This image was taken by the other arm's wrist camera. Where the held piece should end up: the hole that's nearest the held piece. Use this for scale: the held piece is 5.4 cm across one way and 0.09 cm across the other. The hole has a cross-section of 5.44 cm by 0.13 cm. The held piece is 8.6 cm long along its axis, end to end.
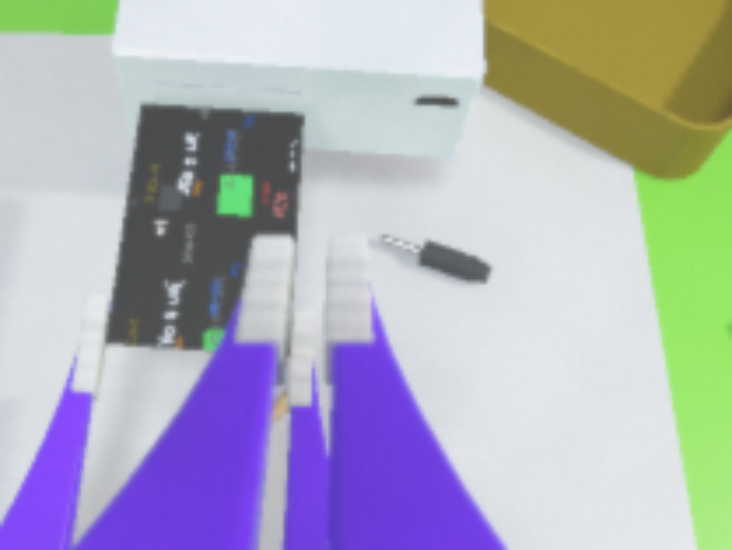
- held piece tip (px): x=222, y=108
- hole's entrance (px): x=219, y=87
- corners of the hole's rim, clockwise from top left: x=140, y=81, x=297, y=90, x=297, y=93, x=141, y=83
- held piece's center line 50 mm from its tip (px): x=208, y=241
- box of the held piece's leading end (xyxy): [145, 102, 300, 114]
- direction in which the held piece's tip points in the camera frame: [0.06, -0.90, 0.42]
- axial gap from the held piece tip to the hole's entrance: 9 mm
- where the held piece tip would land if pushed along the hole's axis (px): x=224, y=87
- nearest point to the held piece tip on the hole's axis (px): x=217, y=108
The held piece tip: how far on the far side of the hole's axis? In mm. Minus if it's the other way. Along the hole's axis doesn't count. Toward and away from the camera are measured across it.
0
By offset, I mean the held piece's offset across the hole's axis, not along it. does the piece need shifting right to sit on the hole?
no
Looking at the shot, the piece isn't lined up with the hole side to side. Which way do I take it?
Left
